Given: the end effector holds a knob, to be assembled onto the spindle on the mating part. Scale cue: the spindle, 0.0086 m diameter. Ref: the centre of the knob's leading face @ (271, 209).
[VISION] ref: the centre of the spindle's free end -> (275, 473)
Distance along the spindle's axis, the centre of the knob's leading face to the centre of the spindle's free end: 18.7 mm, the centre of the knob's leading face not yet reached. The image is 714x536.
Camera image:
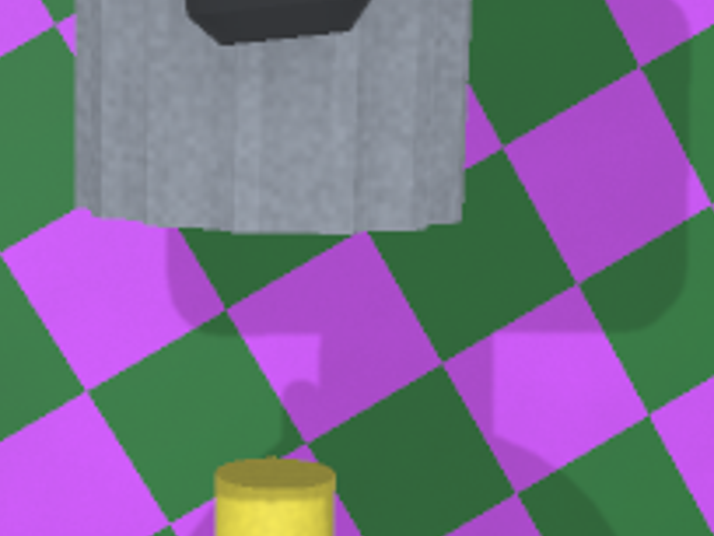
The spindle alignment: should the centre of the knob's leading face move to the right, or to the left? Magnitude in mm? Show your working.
Leading end at (271, 209), spindle at (275, 473)
Gap along the axis ≈ 18.7 mm
Pushed straight on, it lands at (265, 462)
Its miss has a component of 10.3 px to the left
Scale that way ≈ 13.73 px/mm
Offset = 10.3 / 13.73 = 0.8 mm
Answer: Right, 0.8 mm
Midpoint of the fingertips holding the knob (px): (297, 35)
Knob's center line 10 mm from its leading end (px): (274, 68)
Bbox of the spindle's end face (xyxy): [215, 458, 335, 489]
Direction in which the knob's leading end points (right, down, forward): [-0.03, 0.98, 0.19]
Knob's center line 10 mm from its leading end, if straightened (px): (274, 68)
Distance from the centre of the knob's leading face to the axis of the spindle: 3.1 mm
